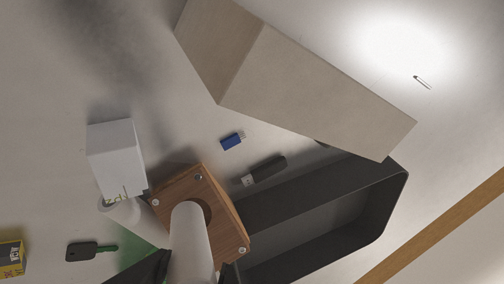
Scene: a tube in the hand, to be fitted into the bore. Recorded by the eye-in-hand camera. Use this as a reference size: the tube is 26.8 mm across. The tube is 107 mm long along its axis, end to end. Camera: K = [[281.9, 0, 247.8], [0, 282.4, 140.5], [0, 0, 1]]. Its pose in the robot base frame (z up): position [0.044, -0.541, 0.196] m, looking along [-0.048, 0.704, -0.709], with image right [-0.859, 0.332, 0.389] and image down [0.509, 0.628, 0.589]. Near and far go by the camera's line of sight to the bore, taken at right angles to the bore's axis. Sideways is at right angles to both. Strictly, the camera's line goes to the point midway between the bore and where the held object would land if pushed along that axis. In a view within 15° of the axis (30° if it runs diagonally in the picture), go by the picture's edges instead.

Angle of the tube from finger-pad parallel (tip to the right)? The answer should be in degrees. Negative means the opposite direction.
-15
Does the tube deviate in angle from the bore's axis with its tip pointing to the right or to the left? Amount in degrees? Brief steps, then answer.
Tip at (187, 216)
50 mm back along its center line: (189, 245)
If it were straight, that would be at (177, 238)
The difference has a component of 14.0 px to the right
At about 1.49 px/mm, that's 14.0 / 1.49 = 9.4 mm
Its tail end leans asin(9.4 / 50) = 11° that way, so its tip points to the left
Final answer: Left, 11 degrees
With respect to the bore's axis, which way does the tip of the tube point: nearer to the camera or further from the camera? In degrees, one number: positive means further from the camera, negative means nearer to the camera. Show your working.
Tip at (187, 216)
50 mm back along its center line: (189, 245)
If it were straight, that would be at (177, 238)
The difference has a component of 2.6 px further from the camera
At about 1.48 px/mm, that's 2.6 / 1.48 = 1.8 mm
Its tail end leans asin(1.8 / 50) = 2° that way, so its tip points nearer to the camera
Final answer: -2
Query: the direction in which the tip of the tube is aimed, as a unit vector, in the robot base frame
[0.08, 0.51, -0.85]
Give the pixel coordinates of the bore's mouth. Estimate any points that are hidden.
(194, 215)
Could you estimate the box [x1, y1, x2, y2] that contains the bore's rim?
[176, 197, 211, 232]
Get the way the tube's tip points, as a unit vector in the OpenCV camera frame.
[-0.23, -0.14, 0.96]
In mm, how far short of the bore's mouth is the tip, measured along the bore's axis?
Hard to tell at this size: about 0 to 20 mm. A closer look would settle it.
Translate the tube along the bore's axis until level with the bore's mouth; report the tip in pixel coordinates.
(188, 212)
